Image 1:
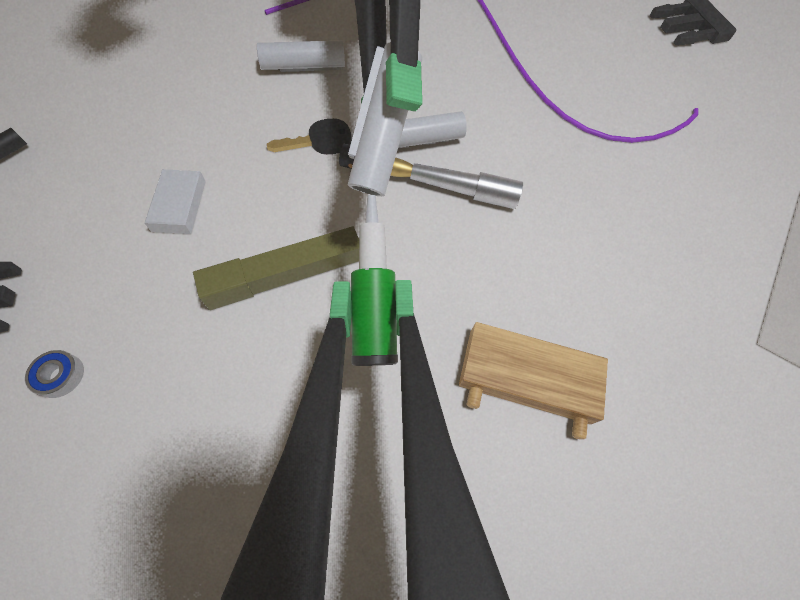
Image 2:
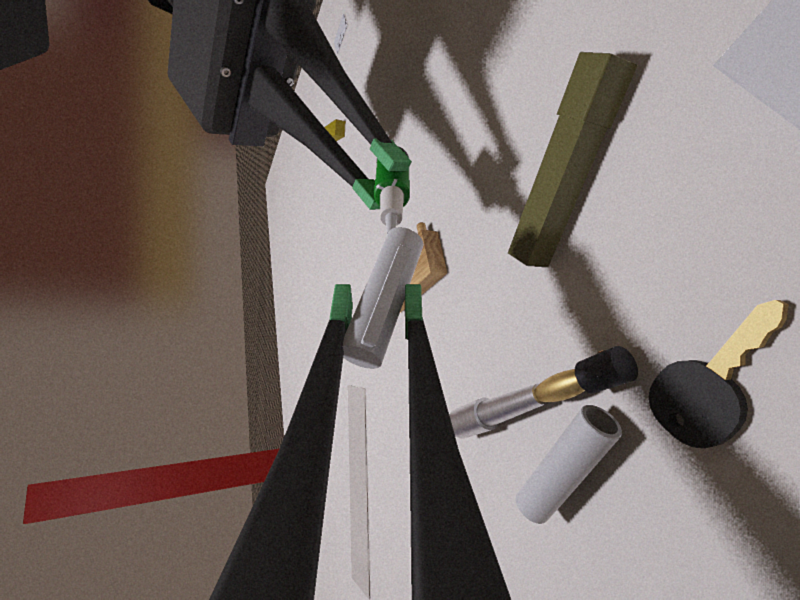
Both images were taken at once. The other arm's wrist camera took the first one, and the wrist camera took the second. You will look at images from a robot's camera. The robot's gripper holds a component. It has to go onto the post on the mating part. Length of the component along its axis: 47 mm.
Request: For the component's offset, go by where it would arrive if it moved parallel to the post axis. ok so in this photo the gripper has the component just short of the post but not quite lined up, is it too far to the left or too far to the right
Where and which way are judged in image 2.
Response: too far to the right
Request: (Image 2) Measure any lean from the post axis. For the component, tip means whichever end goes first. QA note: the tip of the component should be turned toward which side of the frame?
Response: Left
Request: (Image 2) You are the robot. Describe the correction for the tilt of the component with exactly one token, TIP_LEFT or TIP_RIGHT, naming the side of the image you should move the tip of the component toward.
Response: TIP_LEFT
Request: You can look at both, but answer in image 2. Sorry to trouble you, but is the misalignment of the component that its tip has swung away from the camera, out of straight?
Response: No
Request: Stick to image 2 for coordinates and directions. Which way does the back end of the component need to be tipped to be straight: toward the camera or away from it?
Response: The back end needs to be tipped toward the camera.
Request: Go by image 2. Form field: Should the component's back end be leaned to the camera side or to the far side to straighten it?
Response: The back end should be leaned 12° to the camera side.
